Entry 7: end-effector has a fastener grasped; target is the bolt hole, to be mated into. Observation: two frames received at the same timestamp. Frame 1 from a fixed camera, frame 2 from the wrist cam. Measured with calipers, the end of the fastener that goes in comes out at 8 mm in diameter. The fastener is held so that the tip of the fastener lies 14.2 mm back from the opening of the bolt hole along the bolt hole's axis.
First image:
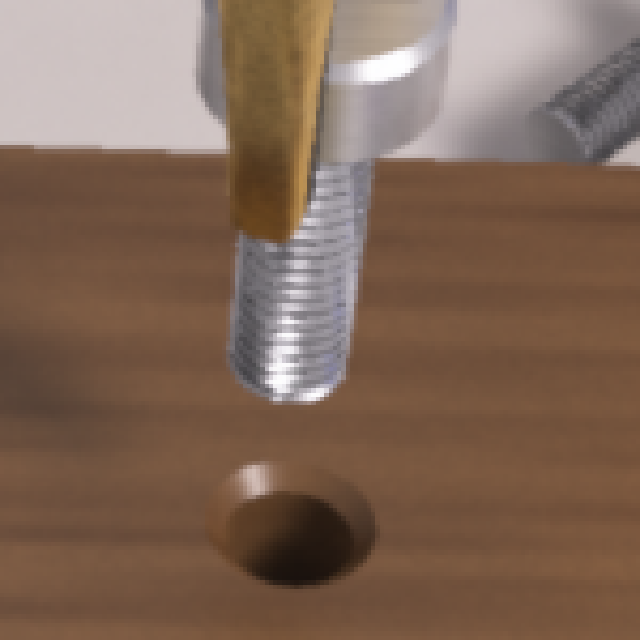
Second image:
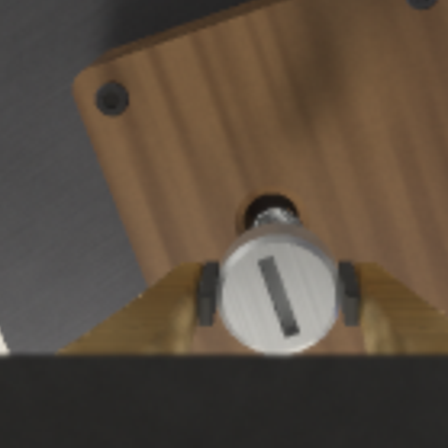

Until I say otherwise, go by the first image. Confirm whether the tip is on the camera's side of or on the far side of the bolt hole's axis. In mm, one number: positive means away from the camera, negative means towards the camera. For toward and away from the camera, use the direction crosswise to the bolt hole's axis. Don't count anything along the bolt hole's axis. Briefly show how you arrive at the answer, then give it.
The first image: tip at x=286, y=363, bolt hole at x=290, y=523
The second image: tip at x=277, y=233, bolt hole at x=272, y=222
Let g be the gap along the axis, d the offset away from the first image's camera, and s the offset to the right in the first image
s ≈ -1.7 mm
In the first image it looks 10.4 mm out along the axis: 0.69 g + 0.72 d = 10.4
In the second image it looks 0.6 mm across the axis (right is positive): 1.0 d + 0.07 s = 0.6
Solving: g = 14.3 mm, d = 0.7 mm
Answer: 0.7
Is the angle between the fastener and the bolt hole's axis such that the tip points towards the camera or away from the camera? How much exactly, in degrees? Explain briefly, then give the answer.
If it were straight, the fastener would be seen about 46° from end-on
It's seen about 45° from end-on
Its tail end leans 46 - 45 = 1° towards the camera, so its tip points away from the camera
Answer: 1° away
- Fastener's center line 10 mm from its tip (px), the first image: x=299, y=252
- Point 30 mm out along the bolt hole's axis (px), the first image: x=335, y=192
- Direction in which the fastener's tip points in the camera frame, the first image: [-0.07, 0.63, 0.77]
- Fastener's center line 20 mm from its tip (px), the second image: x=278, y=270
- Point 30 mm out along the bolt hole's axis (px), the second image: x=278, y=275
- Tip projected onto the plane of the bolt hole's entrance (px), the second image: x=274, y=211
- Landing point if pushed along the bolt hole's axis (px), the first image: x=267, y=512
